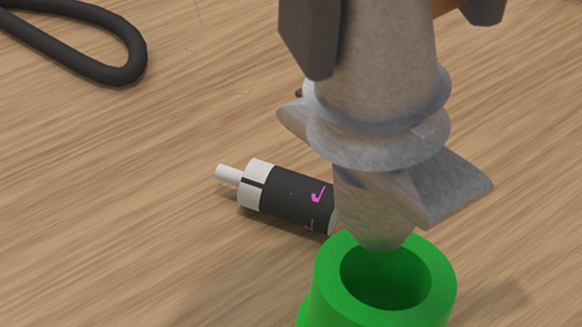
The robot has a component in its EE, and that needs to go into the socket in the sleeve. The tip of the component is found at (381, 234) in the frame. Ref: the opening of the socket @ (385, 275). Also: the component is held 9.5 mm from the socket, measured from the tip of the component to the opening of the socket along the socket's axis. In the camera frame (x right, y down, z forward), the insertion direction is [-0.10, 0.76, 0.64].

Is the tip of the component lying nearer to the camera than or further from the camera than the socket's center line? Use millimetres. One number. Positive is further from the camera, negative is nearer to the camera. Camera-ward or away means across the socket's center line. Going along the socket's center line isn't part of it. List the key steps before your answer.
Leading end at (381, 234), socket at (385, 275)
Gap along the axis ≈ 9.5 mm
Pushed straight in, it lands at (374, 262)
Its miss has a component of 9.6 px further from the camera
Scale that way ≈ 3.02 px/mm
Offset = 9.6 / 3.02 = 3.2 mm
Final answer: 3.2

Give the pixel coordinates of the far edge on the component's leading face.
(385, 217)

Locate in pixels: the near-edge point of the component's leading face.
(376, 251)

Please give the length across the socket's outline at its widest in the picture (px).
94 px

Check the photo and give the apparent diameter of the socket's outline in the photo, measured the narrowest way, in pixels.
67 px

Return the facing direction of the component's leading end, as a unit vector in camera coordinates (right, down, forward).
[0.08, 0.79, 0.61]

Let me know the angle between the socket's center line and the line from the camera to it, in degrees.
44 degrees

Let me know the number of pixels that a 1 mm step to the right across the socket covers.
4.3
